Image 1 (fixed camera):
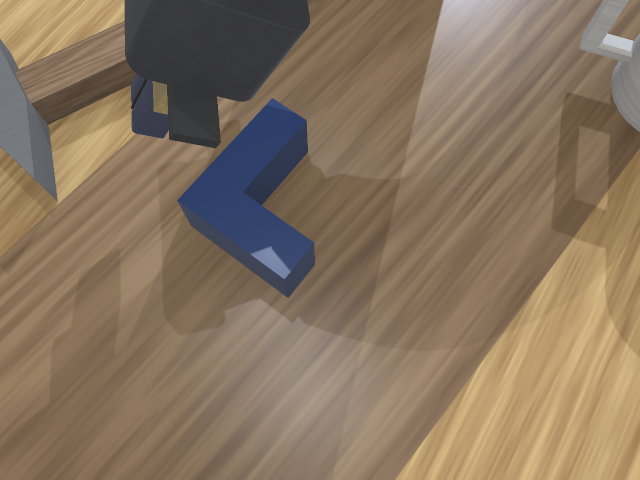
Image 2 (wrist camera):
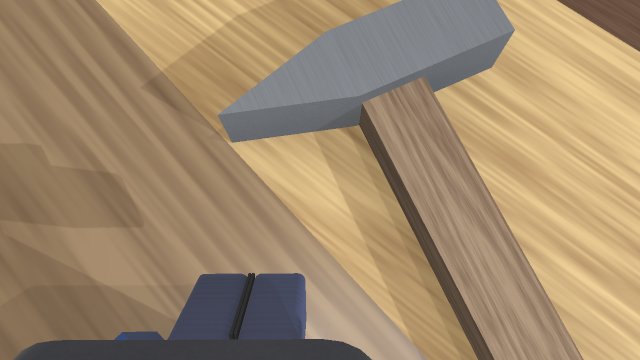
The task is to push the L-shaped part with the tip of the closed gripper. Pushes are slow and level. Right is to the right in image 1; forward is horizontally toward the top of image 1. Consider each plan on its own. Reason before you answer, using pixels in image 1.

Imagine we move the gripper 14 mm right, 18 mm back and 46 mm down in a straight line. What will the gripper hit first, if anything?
Path of the gripper's tip: (147, 111) to (193, 184)
Height above the table: 51 mm to 5 mm
After 34 mm, a finger hits the L-shaped part at (207, 168).
Answer: The L-shaped part

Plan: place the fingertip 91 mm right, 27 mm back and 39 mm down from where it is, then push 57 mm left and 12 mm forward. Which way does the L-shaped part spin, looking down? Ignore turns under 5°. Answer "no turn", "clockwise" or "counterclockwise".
Center of mass: (254, 200)
Path: (329, 193) to (226, 175)
Looking along the push, its line passes 14 mm right of the center of mass.
Pushing on the right turns it counterclockwise.
Answer: counterclockwise

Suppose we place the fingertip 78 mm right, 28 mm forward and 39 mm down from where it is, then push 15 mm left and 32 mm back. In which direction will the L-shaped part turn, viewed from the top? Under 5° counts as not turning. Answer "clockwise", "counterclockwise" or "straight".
Center of mass: (254, 200)
Path: (307, 107) to (280, 155)
Looking along the push, its line passes 1 mm right of the center of mass.
That leaves almost no lever to turn it.
Answer: straight
